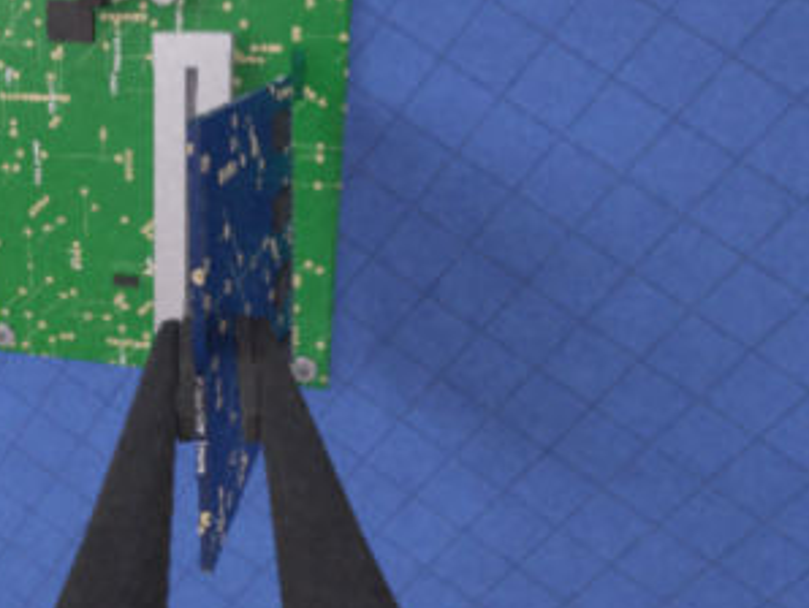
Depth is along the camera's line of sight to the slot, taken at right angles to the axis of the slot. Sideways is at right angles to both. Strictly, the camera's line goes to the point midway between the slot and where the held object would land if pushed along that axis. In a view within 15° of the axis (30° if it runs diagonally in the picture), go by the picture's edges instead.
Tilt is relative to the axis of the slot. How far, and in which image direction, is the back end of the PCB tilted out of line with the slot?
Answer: 5° to the left

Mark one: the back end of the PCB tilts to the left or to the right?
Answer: left

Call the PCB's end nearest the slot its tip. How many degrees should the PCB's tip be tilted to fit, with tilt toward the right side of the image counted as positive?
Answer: -5°

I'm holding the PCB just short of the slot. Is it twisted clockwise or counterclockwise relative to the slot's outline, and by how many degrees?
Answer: Counterclockwise, 3 degrees.

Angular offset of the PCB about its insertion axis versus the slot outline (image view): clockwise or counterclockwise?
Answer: counterclockwise

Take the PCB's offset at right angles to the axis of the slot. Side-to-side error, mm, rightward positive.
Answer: 19.2 mm

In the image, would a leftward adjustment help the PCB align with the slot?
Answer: Yes

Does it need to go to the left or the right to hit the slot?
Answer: left
